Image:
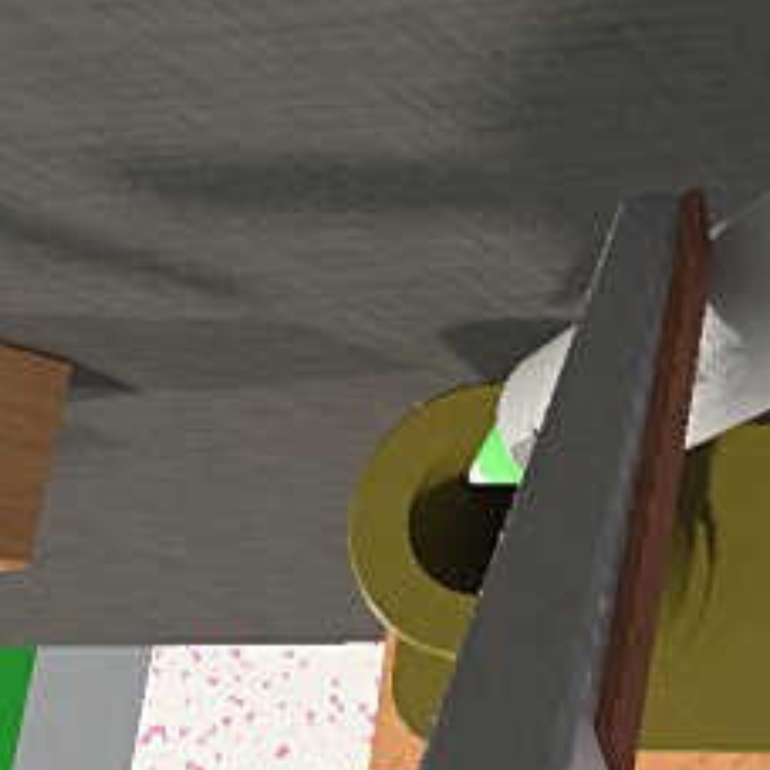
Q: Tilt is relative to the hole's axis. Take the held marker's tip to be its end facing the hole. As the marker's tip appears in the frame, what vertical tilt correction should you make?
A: Tip tilted up
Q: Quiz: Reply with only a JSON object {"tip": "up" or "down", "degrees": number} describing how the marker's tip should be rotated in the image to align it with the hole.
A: {"tip": "up", "degrees": 2}
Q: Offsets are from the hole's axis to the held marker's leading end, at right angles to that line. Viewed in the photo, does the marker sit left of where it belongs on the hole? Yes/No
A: No
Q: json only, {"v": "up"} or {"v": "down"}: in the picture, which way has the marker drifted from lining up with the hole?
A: {"v": "up"}
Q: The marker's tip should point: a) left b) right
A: b
